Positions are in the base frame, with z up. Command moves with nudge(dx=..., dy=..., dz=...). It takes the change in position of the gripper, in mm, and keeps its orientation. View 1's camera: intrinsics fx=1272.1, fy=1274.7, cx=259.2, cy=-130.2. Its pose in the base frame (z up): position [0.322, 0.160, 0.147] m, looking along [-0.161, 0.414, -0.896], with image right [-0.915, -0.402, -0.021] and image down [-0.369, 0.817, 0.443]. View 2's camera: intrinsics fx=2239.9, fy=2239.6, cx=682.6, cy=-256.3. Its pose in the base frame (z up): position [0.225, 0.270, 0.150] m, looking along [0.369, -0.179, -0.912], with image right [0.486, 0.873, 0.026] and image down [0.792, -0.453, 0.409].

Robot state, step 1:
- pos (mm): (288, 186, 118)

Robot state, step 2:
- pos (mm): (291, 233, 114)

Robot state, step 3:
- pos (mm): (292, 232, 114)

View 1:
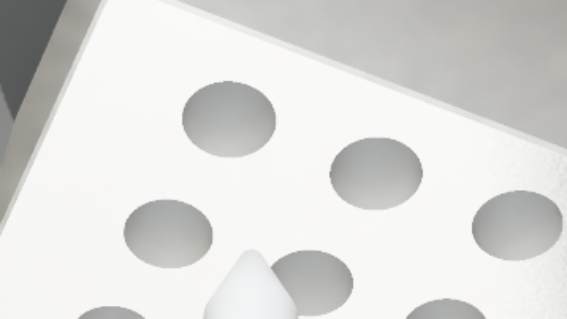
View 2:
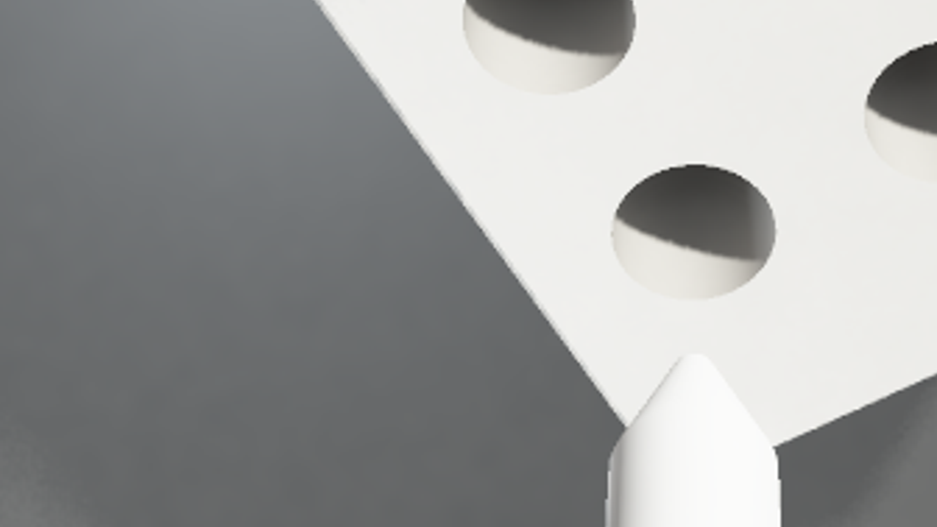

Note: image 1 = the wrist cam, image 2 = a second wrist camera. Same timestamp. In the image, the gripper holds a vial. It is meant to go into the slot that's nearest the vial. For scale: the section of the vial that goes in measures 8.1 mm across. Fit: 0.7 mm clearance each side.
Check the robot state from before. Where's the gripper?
(292, 232, 114)
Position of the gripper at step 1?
(288, 186, 118)
